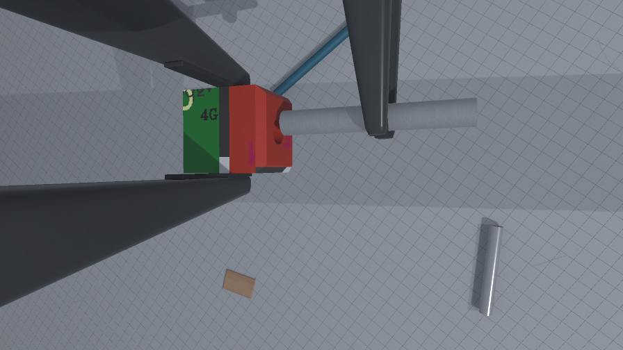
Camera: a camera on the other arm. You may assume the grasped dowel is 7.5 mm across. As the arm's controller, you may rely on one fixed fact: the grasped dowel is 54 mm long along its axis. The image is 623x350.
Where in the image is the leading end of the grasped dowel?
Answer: (284, 123)

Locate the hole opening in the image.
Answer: (278, 131)

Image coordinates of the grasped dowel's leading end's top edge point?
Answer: (283, 110)

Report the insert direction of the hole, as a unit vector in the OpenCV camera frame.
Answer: [-0.95, 0.00, 0.33]

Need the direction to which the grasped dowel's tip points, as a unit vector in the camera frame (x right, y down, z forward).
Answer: [-0.95, 0.01, 0.33]

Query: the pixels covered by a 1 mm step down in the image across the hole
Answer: 3.3

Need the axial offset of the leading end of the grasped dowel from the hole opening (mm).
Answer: 1.9 mm

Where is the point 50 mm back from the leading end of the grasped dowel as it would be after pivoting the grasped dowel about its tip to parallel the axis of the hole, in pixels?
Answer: (461, 115)

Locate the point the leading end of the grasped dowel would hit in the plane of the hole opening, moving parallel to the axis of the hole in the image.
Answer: (278, 123)

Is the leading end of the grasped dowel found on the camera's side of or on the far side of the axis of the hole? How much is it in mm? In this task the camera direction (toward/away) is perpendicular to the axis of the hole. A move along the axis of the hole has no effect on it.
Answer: far side, 0.6 mm
